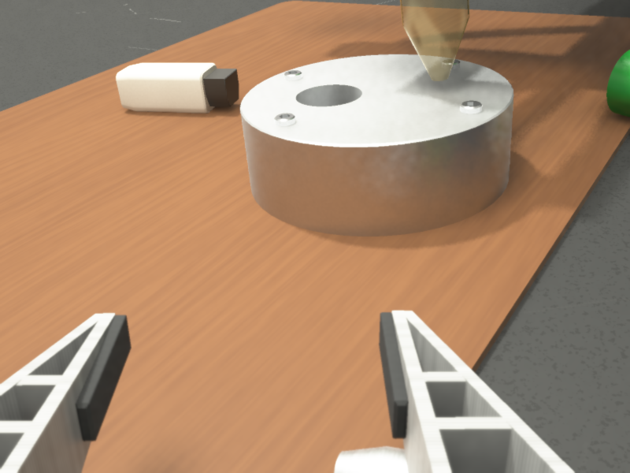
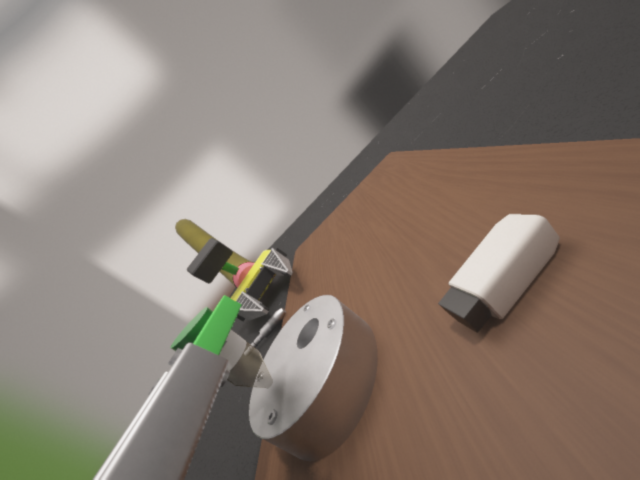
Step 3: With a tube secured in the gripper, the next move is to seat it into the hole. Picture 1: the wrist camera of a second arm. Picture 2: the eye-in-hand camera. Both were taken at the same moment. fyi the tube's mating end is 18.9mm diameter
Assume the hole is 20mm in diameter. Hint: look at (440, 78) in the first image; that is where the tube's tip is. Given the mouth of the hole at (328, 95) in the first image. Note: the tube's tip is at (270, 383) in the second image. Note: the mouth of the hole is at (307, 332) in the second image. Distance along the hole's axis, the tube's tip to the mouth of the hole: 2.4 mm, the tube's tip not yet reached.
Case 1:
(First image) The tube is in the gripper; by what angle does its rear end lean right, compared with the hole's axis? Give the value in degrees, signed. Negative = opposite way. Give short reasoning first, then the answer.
Tip at (440, 78)
20 mm back along its center line: (434, 9)
If it were straight, that would be at (440, 9)
The difference has a component of 5.4 px left
At about 3.6 px/mm, that's 5.4 / 3.6 = 1.5 mm
Its rear end leans asin(1.5 / 20) = 4° that way, so its tip points right
=> -4
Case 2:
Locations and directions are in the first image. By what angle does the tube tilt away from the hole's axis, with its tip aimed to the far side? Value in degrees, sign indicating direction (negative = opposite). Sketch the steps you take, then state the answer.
If it were straight, the tube would be seen about 72° from end-on
It's seen about 74° from end-on
Its rear end leans 74 - 72 = 2° to the far side, so its tip points to the near side
=> -2
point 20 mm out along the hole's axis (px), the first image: (323, 27)
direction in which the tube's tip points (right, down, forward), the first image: [0.15, 0.88, 0.44]
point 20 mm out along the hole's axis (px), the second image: (281, 314)
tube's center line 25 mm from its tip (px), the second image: (235, 358)
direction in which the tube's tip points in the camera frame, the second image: [0.67, 0.69, 0.27]
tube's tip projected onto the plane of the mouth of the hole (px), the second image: (273, 385)
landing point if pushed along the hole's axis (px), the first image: (440, 86)
